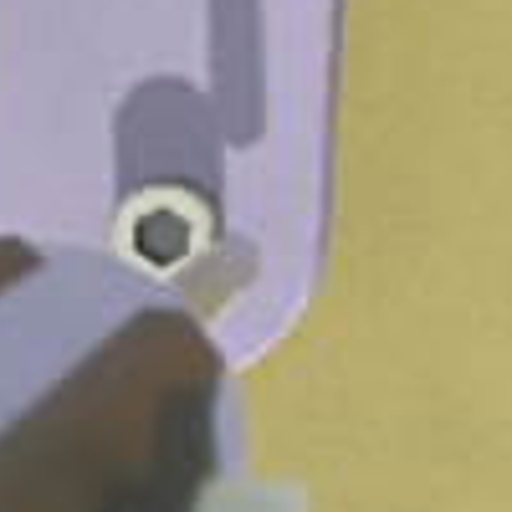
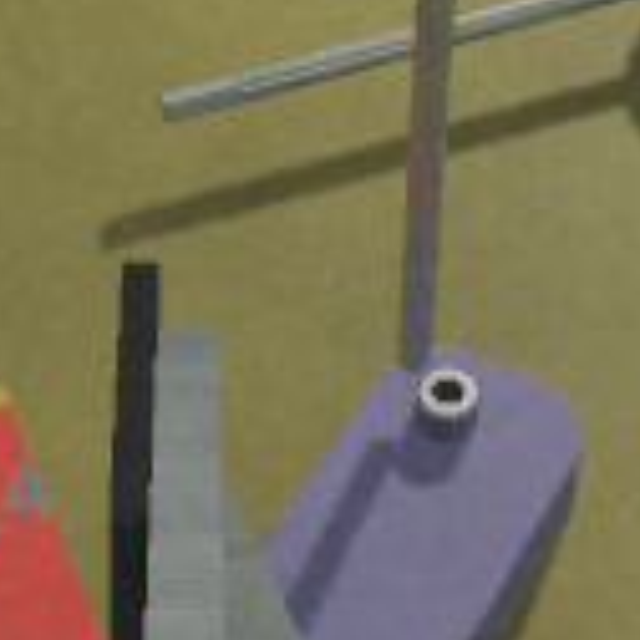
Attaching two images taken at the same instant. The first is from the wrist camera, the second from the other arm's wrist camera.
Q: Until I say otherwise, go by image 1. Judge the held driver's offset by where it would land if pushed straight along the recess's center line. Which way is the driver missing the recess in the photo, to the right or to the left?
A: It's missing it to the right.
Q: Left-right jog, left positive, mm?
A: 4.8 mm
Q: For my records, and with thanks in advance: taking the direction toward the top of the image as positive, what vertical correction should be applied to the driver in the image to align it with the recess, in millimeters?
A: +1.5 mm
